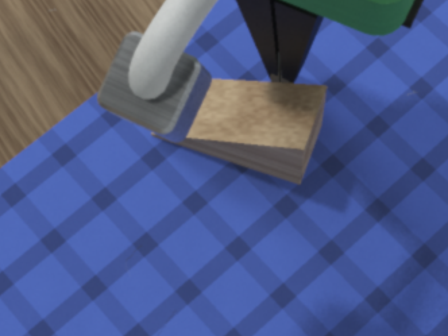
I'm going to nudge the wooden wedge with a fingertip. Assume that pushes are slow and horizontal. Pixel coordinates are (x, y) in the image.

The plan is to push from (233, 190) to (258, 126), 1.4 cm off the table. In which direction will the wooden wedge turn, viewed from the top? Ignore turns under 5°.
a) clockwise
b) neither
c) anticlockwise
b
